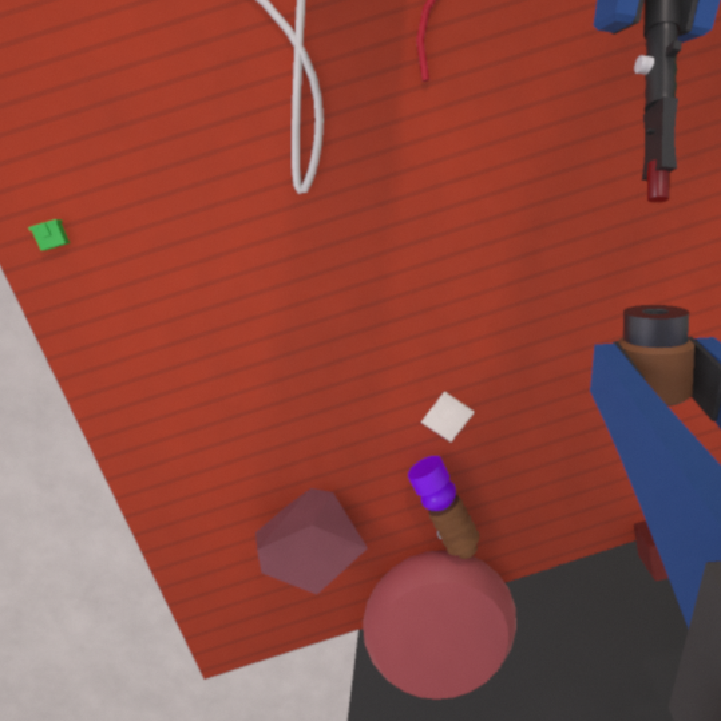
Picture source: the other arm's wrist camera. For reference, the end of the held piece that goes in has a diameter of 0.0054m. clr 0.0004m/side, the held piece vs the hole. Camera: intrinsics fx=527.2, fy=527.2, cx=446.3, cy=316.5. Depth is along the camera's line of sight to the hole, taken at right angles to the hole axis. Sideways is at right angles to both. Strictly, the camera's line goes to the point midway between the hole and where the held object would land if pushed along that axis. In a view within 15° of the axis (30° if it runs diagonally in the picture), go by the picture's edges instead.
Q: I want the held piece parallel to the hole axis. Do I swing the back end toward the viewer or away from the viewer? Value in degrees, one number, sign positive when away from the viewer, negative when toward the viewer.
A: -21

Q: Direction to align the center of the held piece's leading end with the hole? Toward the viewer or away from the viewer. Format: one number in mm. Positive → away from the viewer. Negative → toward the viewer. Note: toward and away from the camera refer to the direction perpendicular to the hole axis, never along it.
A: 0.0

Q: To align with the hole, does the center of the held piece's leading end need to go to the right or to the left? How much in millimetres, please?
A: 0.0 mm

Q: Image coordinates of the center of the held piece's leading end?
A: [658, 199]

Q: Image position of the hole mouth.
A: [655, 311]

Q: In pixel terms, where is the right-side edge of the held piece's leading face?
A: [669, 199]

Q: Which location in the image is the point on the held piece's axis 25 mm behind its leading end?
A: [660, 107]

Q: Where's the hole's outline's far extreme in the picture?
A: [655, 308]

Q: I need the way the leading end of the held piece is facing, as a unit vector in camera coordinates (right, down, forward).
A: [-0.06, 0.99, -0.10]

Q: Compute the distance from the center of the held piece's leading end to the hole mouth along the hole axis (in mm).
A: 29.6

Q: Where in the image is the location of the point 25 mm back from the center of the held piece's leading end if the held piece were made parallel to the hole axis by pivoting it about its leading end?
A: [660, 96]

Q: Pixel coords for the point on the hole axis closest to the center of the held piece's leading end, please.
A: [658, 199]

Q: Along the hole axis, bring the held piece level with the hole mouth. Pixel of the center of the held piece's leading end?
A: [655, 311]
